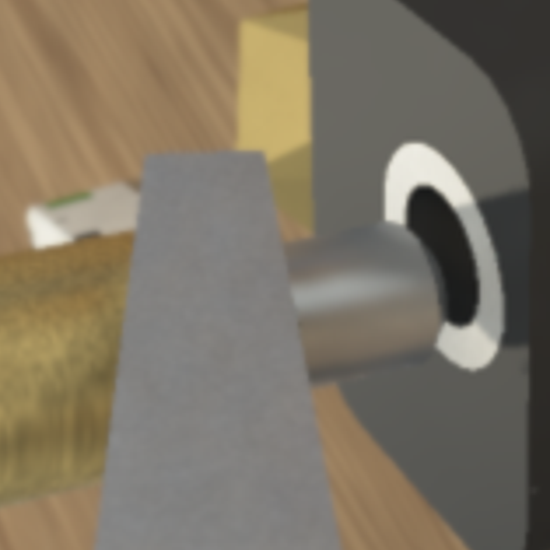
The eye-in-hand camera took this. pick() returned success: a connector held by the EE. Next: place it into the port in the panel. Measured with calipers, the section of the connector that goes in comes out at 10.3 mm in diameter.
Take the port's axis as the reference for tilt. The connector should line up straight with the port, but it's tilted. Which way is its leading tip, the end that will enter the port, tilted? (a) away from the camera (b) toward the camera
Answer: a
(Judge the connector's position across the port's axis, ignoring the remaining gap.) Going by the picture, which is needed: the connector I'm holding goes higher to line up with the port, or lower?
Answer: higher
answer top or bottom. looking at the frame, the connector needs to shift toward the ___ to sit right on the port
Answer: top
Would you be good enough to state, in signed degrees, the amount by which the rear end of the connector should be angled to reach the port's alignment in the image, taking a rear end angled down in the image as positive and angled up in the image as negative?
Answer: +5°
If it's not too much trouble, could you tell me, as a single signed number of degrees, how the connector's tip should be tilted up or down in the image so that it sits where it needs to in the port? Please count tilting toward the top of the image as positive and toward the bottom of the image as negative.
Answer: +5°
